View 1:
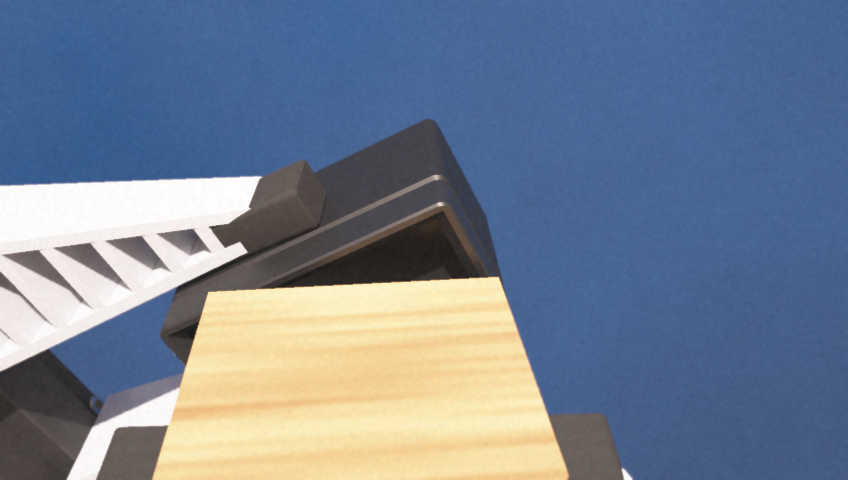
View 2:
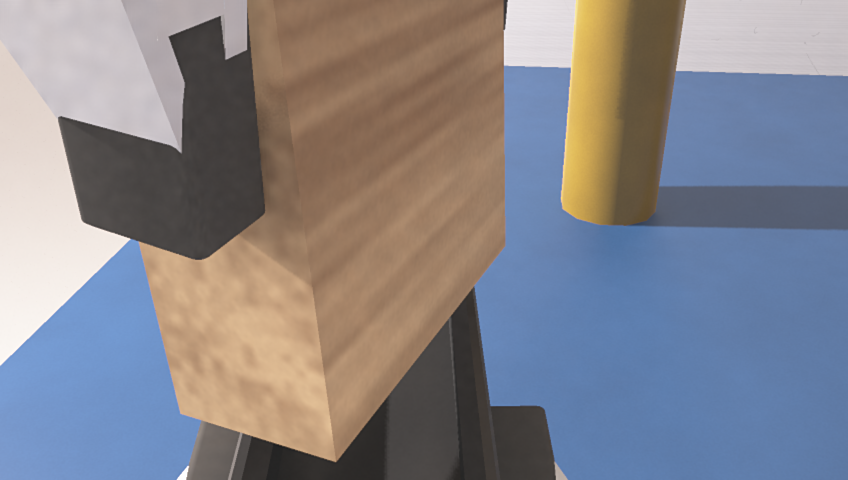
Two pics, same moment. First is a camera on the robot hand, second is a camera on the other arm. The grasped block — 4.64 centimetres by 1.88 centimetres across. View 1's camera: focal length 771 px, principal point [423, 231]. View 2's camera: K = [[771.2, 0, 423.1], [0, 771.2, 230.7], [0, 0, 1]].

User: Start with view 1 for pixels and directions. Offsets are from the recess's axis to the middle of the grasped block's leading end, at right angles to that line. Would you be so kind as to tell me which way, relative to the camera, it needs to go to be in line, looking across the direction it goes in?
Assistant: Away from the camera
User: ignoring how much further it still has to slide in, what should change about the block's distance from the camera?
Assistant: make it farther
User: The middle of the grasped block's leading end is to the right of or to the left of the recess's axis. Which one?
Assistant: Right
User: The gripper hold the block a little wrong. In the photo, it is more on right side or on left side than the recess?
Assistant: Right side
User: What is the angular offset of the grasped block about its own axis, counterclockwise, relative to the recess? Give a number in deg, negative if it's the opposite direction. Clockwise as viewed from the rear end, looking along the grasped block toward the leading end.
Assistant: -26
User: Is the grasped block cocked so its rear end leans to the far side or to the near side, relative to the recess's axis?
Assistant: Near side
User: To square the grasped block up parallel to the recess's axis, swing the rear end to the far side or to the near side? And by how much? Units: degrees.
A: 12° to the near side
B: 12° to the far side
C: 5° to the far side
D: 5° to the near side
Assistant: C
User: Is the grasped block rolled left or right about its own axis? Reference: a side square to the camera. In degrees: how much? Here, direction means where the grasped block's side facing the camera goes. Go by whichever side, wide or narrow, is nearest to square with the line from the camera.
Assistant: Left, 1°
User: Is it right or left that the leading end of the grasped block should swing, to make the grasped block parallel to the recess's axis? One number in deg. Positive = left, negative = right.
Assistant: -2
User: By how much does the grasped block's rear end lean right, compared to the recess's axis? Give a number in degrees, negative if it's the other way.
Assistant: +2
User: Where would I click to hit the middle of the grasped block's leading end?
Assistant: [358, 332]
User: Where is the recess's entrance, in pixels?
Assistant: [337, 327]
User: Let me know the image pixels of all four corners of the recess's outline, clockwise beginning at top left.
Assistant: [183, 339], [437, 225], [489, 316], [250, 416]
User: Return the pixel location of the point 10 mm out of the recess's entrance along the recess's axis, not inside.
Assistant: [334, 366]
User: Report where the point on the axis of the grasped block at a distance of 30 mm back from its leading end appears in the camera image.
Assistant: [361, 461]
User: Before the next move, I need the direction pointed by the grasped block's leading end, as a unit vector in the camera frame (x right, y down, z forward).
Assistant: [-0.09, -0.45, 0.89]
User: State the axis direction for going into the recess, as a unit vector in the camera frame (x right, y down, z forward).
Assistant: [-0.06, -0.52, 0.85]
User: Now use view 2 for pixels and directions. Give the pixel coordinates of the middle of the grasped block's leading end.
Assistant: [368, 318]
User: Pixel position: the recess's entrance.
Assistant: [370, 368]
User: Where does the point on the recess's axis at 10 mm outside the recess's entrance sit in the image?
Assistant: [368, 300]
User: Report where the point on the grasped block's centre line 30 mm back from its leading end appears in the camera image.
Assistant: [344, 78]
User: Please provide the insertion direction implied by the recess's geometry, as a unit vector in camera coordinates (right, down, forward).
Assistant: [0.00, 0.87, 0.50]
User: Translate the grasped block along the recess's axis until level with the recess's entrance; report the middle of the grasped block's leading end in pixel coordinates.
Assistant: [369, 345]
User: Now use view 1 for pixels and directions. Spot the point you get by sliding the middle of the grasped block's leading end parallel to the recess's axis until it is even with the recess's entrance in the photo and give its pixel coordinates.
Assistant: [358, 316]
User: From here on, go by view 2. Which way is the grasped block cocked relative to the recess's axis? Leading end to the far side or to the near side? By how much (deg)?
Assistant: Near side, 4°
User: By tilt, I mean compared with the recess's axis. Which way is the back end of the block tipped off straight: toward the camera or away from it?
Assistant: The back end is tipped away from the camera.
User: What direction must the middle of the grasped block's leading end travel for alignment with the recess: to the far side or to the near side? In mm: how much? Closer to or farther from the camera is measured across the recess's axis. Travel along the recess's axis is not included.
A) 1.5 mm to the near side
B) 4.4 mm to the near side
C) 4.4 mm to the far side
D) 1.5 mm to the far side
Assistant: B
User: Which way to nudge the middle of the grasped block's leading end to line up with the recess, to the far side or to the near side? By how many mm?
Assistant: Near side, 4.4 mm
